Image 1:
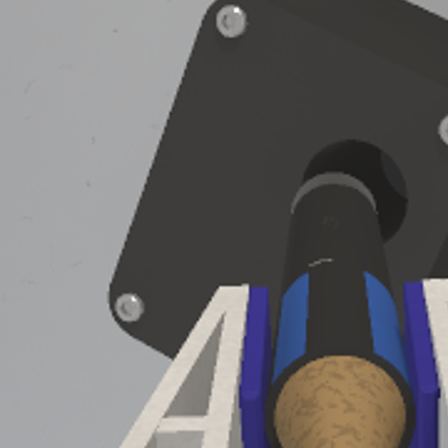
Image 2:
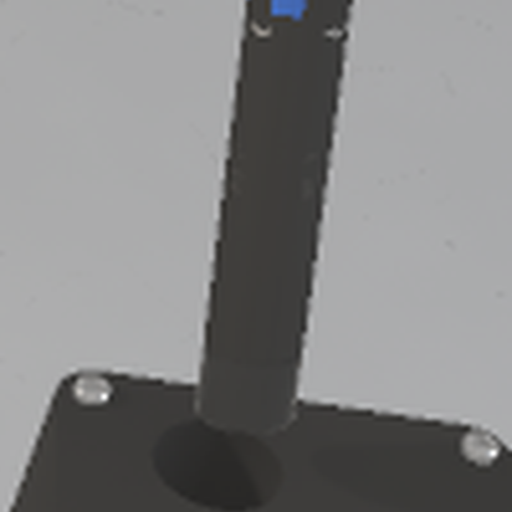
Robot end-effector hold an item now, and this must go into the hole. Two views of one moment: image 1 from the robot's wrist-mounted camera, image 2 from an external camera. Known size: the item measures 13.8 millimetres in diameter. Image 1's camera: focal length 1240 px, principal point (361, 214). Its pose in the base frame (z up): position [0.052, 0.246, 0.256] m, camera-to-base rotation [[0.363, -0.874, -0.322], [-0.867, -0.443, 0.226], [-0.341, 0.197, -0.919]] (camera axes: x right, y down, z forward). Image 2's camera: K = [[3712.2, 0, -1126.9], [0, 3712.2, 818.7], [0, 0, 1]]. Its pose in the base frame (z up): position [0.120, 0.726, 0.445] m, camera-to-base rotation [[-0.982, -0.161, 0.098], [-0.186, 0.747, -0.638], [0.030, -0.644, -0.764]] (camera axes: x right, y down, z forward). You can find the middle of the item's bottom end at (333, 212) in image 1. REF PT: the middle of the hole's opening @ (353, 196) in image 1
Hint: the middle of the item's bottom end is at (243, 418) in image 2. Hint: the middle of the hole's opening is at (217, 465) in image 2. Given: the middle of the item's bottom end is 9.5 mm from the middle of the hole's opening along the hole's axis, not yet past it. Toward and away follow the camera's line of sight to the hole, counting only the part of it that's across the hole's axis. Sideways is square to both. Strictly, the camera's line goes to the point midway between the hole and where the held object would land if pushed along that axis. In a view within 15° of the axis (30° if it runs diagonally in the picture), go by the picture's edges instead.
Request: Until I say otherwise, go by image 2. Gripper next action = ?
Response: Tilt the item's rear end 13.9° right and 16.6° to the near side, pivoting on its leading end. Then guide it straight in.
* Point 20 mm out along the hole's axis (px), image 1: (308, 219)
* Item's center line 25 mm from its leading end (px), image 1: (334, 248)
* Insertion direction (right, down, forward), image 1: [0.34, -0.20, 0.92]
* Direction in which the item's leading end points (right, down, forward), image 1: [-0.03, -0.20, 0.98]
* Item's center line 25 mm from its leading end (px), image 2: (265, 257)
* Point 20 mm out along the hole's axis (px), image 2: (259, 366)
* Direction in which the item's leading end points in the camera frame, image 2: [0.05, 0.87, 0.48]
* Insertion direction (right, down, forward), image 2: [-0.03, 0.64, 0.76]
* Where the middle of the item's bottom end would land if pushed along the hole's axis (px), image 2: (223, 464)
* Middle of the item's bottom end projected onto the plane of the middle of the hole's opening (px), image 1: (353, 202)

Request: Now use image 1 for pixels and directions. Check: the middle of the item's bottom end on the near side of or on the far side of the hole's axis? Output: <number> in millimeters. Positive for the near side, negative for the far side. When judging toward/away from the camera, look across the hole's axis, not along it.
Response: 0

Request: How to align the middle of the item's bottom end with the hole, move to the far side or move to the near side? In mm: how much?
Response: 0 mm
